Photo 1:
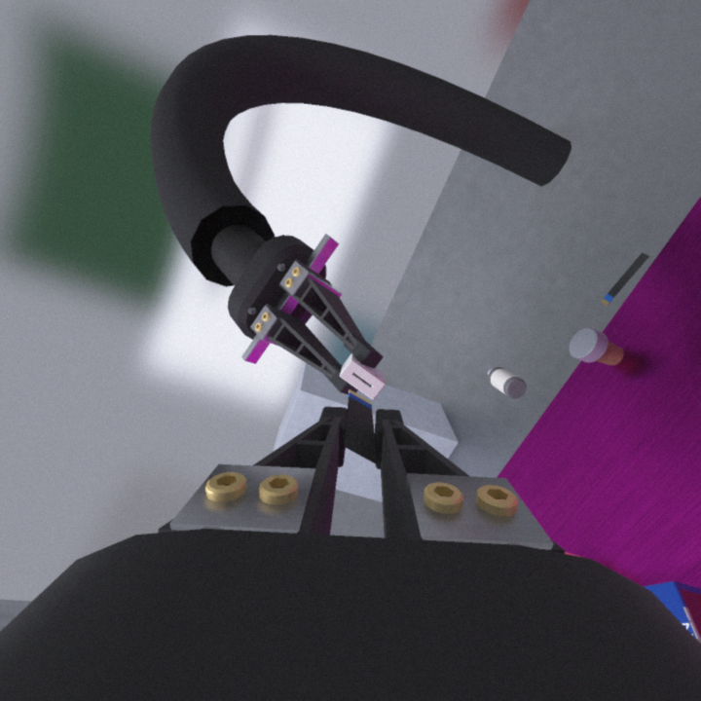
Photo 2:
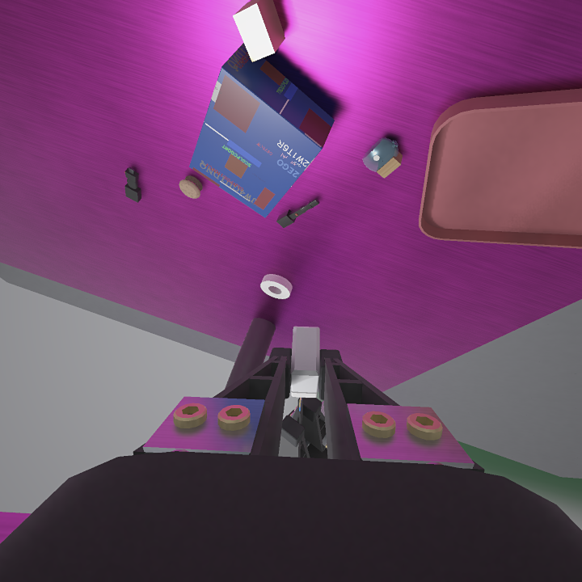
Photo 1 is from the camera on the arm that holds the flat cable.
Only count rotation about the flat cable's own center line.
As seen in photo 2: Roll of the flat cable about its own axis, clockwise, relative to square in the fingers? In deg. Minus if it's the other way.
-28
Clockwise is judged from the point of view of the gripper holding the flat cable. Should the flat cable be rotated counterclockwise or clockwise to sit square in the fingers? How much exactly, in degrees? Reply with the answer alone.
counterclockwise, 28 degrees
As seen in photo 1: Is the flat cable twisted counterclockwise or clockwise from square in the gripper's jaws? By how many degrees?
clockwise, 28 degrees
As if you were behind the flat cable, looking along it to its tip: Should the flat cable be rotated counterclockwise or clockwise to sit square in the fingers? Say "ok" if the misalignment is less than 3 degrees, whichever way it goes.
counterclockwise
